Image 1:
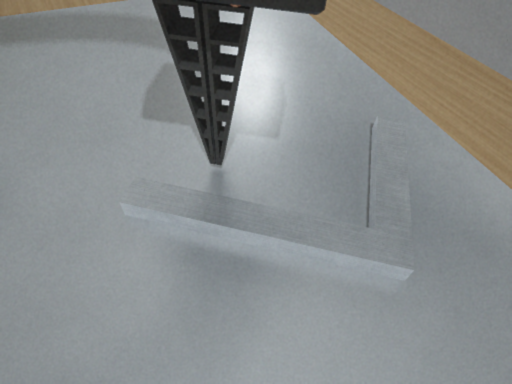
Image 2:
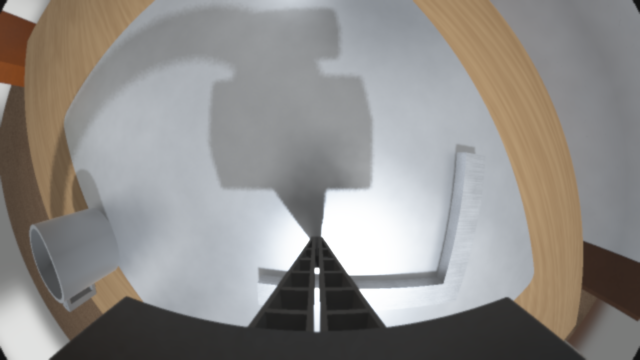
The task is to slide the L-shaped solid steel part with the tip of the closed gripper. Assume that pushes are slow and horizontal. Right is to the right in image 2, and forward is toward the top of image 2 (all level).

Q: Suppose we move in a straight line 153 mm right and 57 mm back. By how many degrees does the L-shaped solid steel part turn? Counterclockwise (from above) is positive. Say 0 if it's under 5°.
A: 0

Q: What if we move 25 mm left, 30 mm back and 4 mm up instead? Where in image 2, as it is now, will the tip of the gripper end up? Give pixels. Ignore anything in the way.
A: (281, 281)
